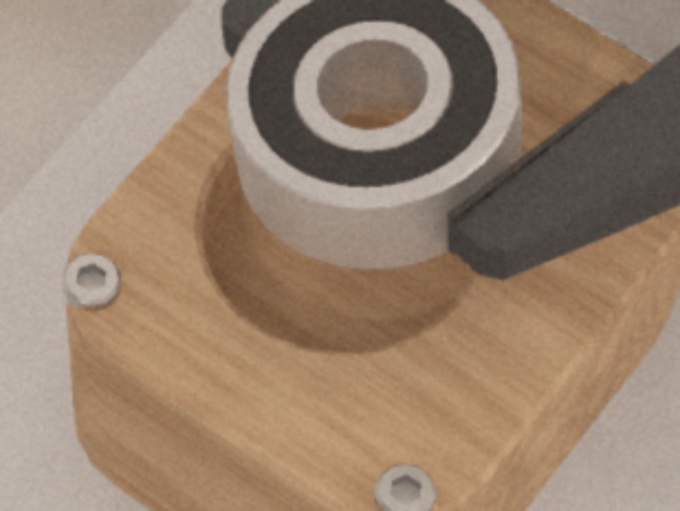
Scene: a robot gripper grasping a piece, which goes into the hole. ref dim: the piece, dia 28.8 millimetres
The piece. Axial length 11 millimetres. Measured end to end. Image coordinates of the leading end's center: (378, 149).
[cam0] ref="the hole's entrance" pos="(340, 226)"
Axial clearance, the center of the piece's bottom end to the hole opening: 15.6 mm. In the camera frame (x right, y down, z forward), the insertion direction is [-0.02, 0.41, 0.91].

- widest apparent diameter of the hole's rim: 276 px
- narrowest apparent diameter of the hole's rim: 238 px
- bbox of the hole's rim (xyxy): [202, 108, 477, 348]
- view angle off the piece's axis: 36°
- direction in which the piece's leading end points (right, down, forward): [0.11, 0.47, 0.88]
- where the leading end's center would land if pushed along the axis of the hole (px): (368, 228)

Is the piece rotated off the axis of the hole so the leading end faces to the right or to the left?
right

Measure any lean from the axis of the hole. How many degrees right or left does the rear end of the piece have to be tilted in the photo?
8° right.

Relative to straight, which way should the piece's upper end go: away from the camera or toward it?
Its upper end should go toward the camera.

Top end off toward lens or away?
away
